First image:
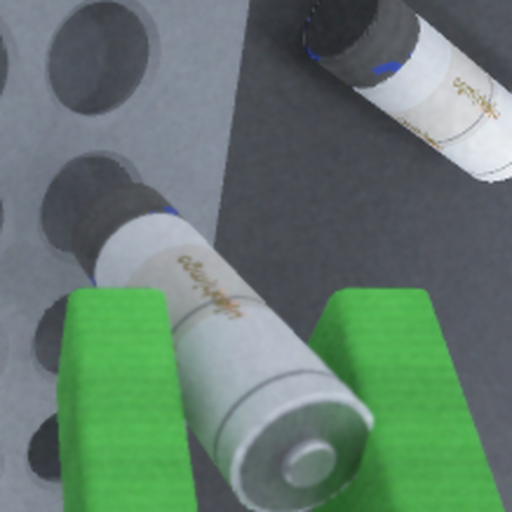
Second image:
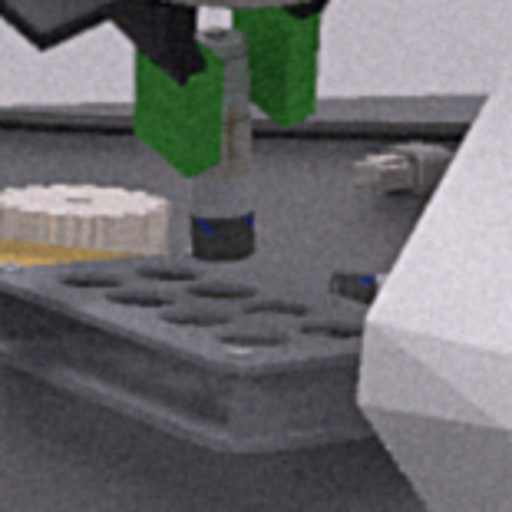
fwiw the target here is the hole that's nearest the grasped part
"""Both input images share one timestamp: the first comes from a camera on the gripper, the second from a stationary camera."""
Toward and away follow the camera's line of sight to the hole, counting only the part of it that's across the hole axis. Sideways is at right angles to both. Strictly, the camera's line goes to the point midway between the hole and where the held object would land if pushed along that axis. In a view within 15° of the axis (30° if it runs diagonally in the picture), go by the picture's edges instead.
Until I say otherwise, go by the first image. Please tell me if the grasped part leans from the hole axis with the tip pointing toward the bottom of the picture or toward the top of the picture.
up
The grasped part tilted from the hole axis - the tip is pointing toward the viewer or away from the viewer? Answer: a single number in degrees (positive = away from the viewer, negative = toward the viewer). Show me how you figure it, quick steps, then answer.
Tip at [120, 230]
50 mm back along its center line: [305, 459]
If it were straight, that would be at [382, 422]
The difference has a component of 29.2 px toward the viewer
At about 6.73 px/mm, that's 29.2 / 6.73 = 4.3 mm
Its back end leans asin(4.3 / 50) = 5° that way, so its tip points away from the viewer
Answer: +5
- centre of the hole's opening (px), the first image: [91, 209]
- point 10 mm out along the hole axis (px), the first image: [126, 234]
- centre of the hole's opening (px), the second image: [221, 290]
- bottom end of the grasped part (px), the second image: [223, 253]
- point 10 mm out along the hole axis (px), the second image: [223, 246]
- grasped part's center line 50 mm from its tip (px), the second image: [214, 35]
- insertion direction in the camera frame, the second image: [-0.06, 1.00, 0.04]
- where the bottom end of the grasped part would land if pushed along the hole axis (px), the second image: [221, 290]
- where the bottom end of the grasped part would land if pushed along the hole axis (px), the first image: [92, 209]
